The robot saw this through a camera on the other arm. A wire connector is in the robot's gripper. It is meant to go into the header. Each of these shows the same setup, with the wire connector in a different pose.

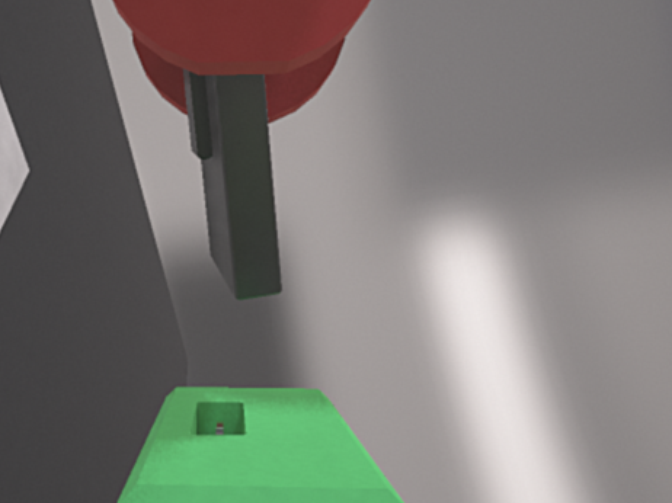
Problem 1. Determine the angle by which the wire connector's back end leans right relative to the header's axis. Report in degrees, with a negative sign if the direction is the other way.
-4.5
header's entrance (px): (219, 416)

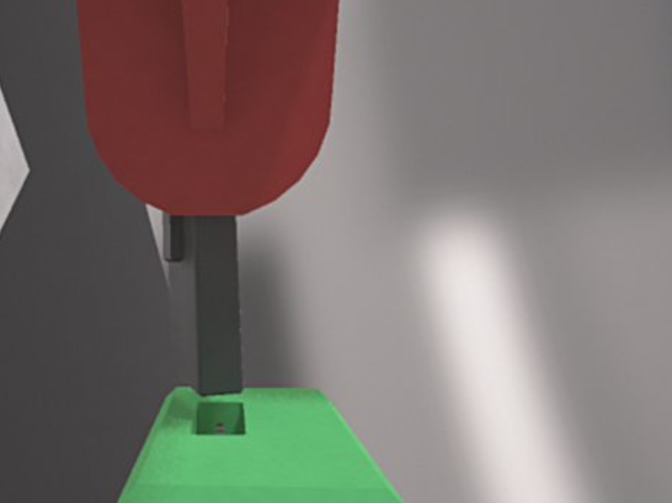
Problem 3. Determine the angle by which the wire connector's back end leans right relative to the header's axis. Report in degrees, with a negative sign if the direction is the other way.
-1.5
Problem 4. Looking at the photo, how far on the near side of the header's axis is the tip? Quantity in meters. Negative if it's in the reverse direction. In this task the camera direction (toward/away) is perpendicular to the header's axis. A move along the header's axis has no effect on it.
-0.0042
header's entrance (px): (219, 416)

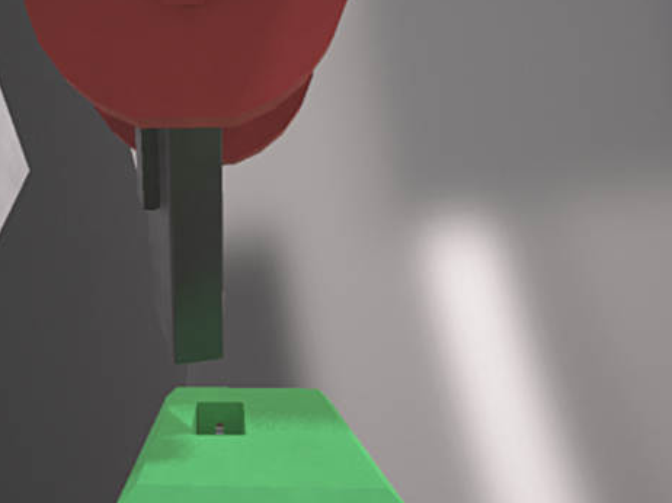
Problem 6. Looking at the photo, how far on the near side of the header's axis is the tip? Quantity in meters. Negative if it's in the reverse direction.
0.0029
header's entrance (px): (219, 416)

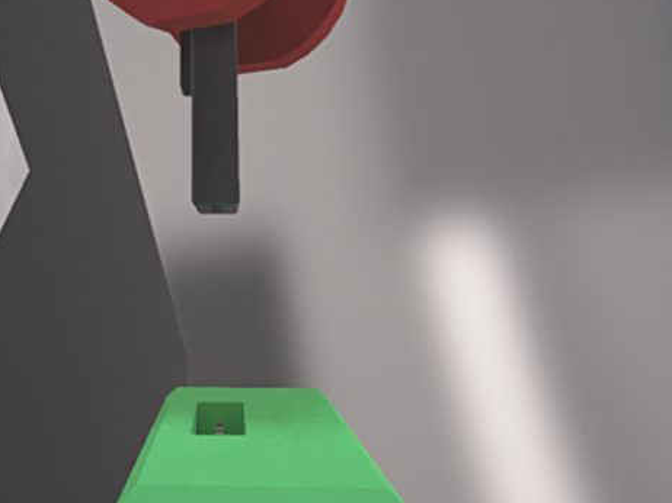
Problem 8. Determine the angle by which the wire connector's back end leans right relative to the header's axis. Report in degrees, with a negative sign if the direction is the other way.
0.0
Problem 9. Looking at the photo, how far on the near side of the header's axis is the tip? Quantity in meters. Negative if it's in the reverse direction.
0.0001
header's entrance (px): (219, 416)

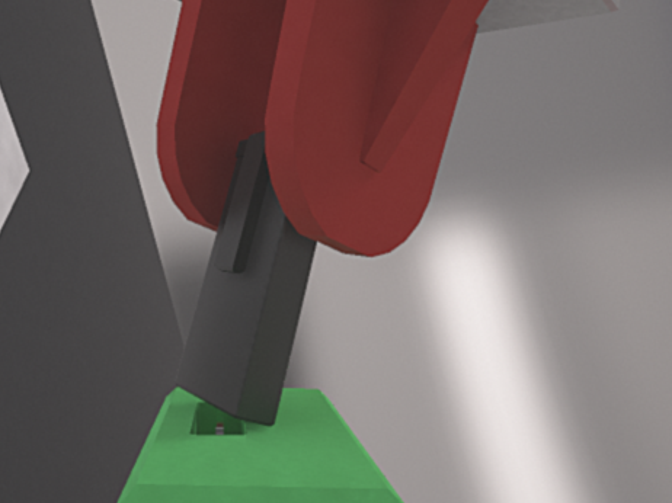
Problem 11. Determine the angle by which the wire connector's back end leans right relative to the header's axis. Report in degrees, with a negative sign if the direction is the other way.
16.1
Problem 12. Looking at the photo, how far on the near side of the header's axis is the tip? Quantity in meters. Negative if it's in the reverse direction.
-0.0002
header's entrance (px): (219, 416)

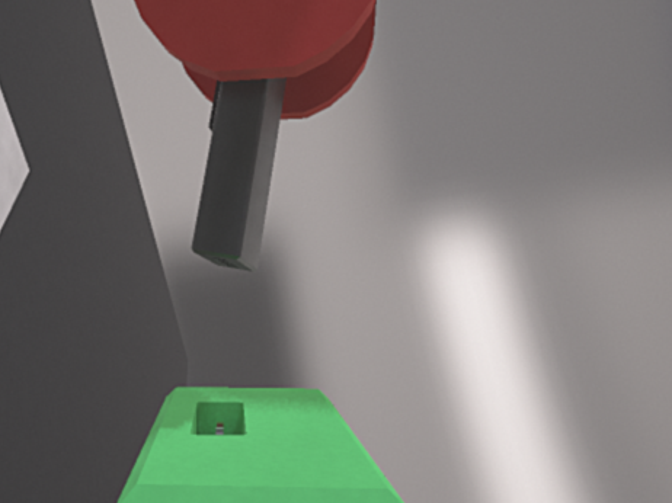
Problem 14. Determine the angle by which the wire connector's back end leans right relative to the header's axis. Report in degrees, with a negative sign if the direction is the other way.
10.3
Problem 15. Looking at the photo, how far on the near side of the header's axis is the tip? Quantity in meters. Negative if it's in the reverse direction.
0.0031
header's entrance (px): (219, 416)

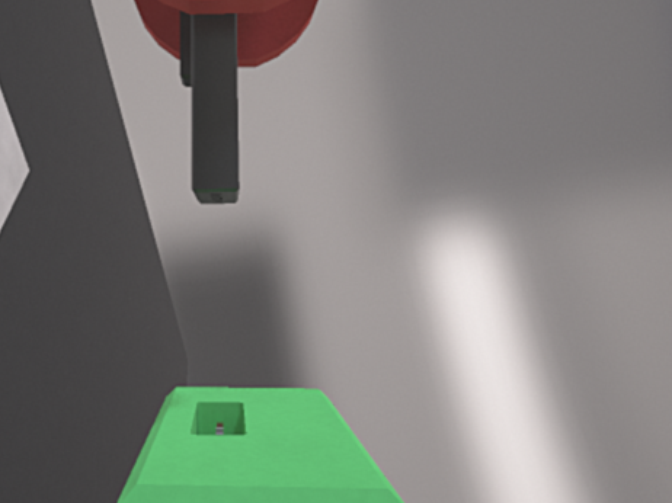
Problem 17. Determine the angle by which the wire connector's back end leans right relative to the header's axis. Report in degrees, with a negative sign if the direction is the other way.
0.0
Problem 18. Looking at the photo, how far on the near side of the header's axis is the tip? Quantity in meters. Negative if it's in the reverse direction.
0.0000
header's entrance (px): (219, 416)

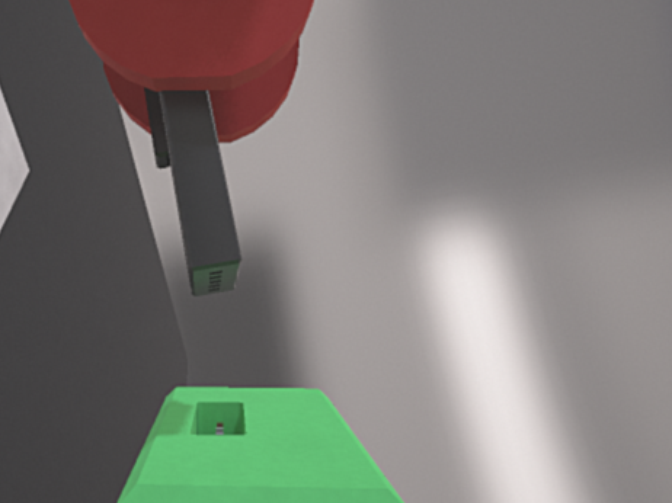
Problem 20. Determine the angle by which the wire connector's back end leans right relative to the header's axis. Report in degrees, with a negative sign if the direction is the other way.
-9.8
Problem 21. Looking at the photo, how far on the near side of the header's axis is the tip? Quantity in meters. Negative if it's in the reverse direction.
0.0056
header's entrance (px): (219, 416)
